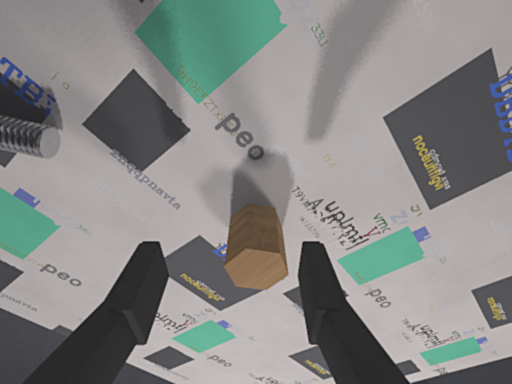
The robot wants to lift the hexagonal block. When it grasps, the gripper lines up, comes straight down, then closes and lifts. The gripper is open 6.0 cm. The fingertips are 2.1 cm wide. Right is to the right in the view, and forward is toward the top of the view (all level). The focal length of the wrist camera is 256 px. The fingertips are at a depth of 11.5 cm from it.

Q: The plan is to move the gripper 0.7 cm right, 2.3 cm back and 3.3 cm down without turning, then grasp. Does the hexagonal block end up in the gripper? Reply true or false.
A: true

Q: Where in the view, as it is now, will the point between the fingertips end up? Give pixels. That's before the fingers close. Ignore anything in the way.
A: [249, 243]
